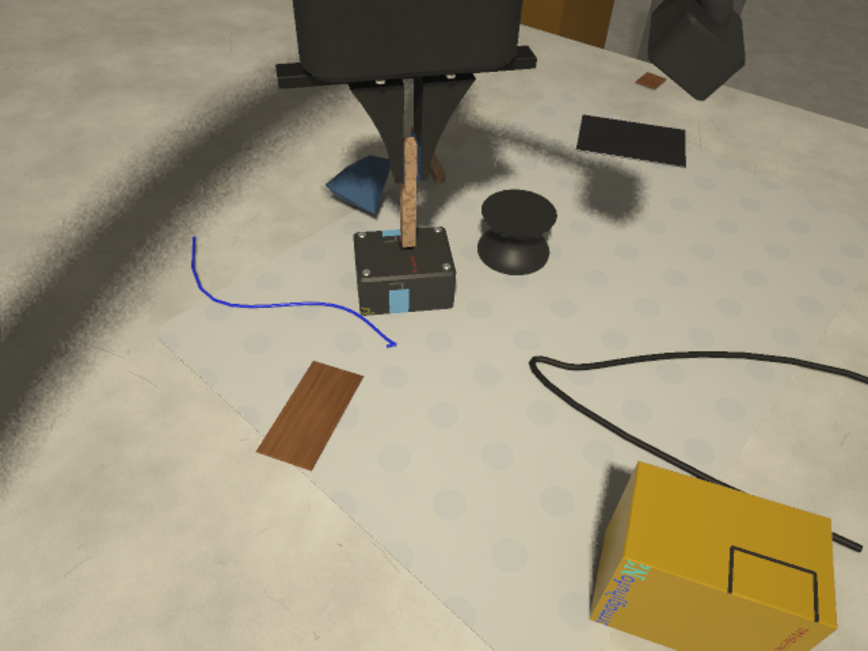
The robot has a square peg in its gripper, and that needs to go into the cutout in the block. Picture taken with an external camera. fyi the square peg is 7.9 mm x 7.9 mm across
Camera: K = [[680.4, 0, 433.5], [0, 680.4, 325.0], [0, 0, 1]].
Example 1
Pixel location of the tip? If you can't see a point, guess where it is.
(408, 242)
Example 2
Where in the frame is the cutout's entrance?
(405, 245)
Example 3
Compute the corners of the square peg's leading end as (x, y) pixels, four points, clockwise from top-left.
(400, 239), (412, 238), (415, 246), (402, 247)
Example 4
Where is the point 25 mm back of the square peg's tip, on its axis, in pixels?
(408, 210)
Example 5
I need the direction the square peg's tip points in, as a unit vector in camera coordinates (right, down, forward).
[-0.03, 0.68, 0.73]
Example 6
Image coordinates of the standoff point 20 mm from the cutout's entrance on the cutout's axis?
(405, 219)
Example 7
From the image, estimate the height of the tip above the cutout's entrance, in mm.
1.7
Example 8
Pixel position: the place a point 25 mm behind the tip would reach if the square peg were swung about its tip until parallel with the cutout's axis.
(408, 210)
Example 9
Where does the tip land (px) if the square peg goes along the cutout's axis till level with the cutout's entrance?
(408, 245)
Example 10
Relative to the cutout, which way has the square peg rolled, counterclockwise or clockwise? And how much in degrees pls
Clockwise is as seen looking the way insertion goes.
Hard to tell from this view: somewhere between 25° clockwise and 13° counterclockwise. I'd look again from closer, or from another side.
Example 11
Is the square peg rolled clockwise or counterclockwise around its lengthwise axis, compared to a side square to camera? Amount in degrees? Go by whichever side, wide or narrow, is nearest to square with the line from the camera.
Hard to tell from this view: somewhere between 1° counterclockwise and 39° counterclockwise. I'd look again from closer, or from another side.
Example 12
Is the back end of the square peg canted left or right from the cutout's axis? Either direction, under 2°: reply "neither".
neither
